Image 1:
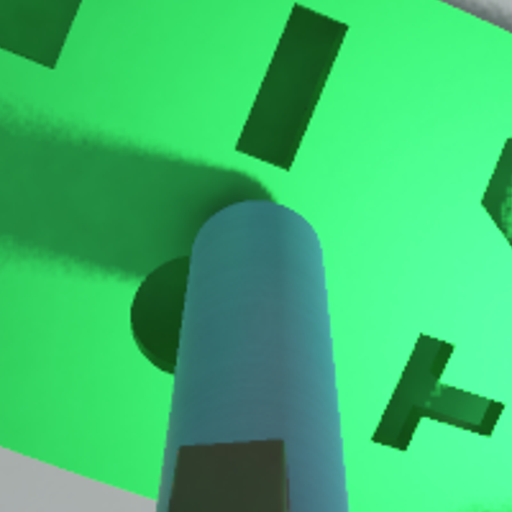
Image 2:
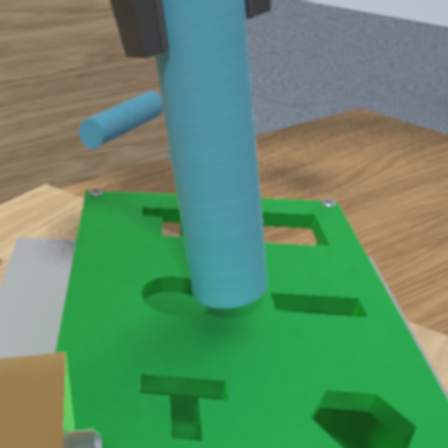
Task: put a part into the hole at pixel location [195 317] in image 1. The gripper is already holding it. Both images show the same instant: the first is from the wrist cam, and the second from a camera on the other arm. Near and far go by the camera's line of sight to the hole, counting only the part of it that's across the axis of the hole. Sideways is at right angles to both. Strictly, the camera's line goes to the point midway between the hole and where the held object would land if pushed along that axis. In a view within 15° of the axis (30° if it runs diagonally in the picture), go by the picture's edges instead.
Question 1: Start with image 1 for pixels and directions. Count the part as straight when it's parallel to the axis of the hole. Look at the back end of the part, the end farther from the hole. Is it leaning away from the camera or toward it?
Away

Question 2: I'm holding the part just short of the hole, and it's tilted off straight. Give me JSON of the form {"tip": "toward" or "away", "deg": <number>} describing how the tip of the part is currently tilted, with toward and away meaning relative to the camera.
{"tip": "toward", "deg": 9}

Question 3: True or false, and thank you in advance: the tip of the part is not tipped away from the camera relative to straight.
True

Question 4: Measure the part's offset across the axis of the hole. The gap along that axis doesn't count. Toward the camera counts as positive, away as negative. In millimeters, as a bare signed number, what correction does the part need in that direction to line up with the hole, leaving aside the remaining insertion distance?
-8.6

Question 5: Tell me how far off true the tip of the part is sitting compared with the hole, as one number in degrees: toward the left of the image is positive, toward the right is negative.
-13°

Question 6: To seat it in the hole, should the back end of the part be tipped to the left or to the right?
right

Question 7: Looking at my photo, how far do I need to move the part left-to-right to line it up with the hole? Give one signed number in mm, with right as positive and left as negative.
-15.7 mm

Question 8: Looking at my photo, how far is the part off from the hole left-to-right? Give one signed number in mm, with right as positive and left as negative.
+15.7 mm

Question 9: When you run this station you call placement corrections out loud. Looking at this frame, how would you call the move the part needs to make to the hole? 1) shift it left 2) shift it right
1
